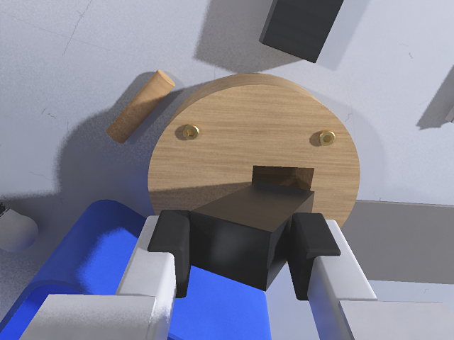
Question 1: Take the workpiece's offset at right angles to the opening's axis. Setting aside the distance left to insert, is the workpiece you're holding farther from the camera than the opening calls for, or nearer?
Farther

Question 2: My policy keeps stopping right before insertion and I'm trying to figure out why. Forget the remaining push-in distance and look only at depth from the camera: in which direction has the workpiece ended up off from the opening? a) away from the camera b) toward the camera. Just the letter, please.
a

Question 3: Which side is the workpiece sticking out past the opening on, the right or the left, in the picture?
left

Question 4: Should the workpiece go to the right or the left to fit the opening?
It should go to the right.

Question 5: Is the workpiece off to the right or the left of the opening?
It's off to the left.

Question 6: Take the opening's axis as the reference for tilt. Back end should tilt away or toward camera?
away

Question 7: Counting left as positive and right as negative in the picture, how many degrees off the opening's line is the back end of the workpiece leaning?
19°
